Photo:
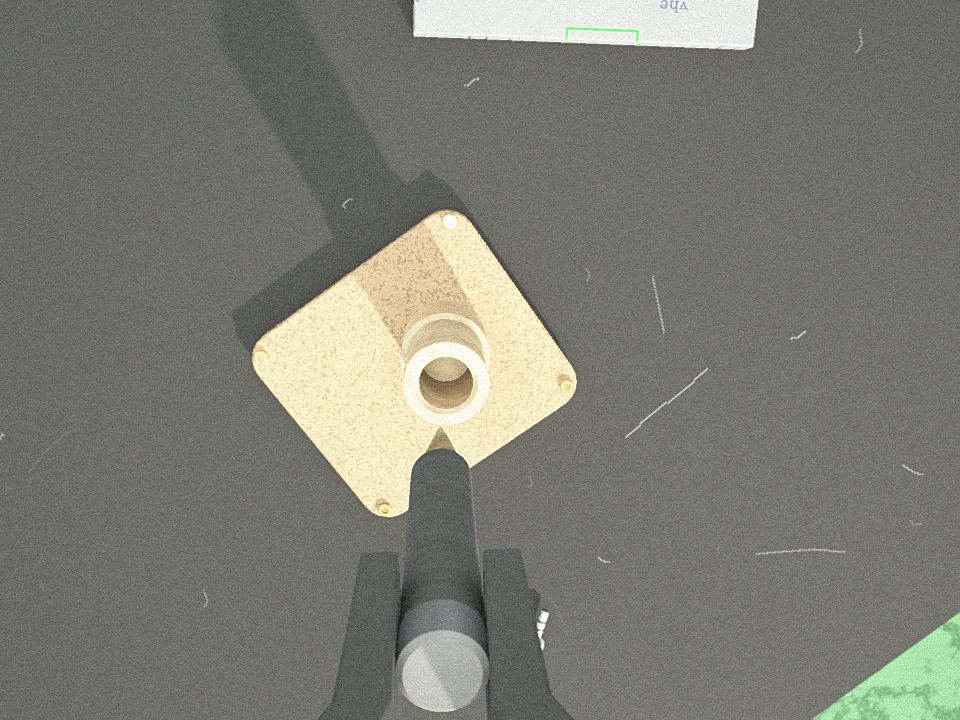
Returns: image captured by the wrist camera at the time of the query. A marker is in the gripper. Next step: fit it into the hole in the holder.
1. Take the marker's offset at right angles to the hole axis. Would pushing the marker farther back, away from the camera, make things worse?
Yes
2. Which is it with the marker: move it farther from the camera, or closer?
Move it closer to the camera, 1.7 mm.
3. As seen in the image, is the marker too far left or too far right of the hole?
Too far left
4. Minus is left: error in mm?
-1.6 mm
